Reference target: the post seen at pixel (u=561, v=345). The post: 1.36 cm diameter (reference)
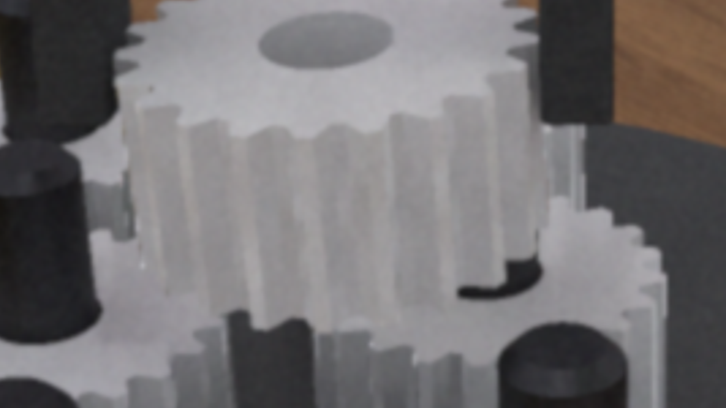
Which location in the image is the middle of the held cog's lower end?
(343, 222)
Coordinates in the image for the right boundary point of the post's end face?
(608, 343)
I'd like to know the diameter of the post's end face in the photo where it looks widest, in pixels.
92 px
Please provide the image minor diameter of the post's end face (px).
48 px
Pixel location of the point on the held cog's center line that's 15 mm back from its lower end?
(332, 102)
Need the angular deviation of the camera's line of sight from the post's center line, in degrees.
59 degrees
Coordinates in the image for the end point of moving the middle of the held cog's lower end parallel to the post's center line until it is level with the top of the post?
(345, 242)
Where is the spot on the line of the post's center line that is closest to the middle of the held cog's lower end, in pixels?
(561, 323)
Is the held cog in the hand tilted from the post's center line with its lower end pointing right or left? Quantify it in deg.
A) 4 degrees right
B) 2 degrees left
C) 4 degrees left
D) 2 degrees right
D
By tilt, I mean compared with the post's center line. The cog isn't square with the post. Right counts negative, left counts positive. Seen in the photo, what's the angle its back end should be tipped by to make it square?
-2°
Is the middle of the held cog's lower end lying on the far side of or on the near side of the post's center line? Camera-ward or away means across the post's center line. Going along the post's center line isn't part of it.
Far side
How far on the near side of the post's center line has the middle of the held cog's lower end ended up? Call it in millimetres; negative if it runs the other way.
-24.1
